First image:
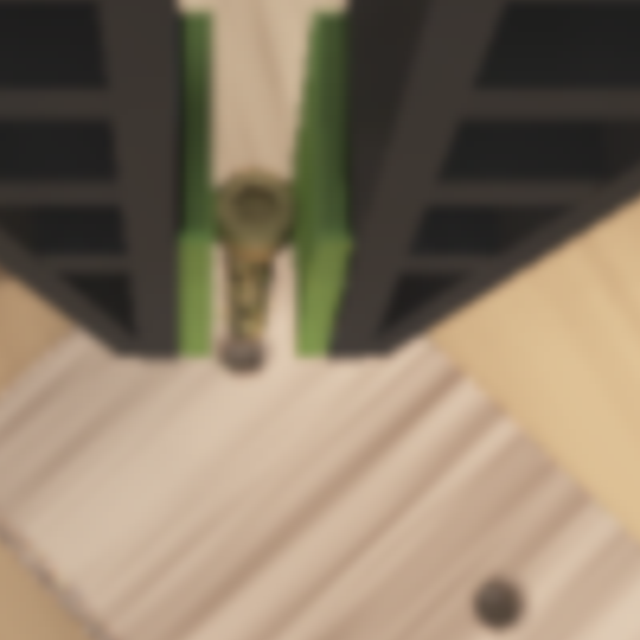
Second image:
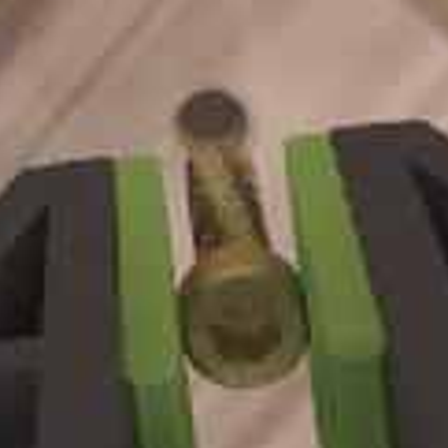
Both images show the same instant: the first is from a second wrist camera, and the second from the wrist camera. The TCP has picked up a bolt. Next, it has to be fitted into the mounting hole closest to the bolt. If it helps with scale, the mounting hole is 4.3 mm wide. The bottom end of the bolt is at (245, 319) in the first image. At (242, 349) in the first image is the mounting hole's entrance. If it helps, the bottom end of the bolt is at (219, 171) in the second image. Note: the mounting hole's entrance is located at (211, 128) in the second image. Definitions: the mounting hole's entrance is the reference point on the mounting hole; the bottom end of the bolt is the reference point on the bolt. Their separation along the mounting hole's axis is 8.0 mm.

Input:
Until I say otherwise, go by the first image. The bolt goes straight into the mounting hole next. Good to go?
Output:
Yes. It's lined up and straight, so guide it straight in.
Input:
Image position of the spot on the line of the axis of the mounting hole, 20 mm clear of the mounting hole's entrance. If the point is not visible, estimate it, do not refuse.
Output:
(248, 267)
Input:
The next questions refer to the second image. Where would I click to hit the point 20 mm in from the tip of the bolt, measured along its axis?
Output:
(240, 300)
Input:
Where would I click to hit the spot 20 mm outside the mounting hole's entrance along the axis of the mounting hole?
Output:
(229, 244)
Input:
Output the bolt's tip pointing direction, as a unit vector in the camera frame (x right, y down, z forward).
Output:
[0.03, -0.26, 0.97]
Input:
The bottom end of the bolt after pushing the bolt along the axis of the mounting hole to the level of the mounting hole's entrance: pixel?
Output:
(212, 128)
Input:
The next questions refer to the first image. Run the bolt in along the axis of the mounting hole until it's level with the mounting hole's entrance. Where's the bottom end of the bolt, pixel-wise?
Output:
(243, 349)
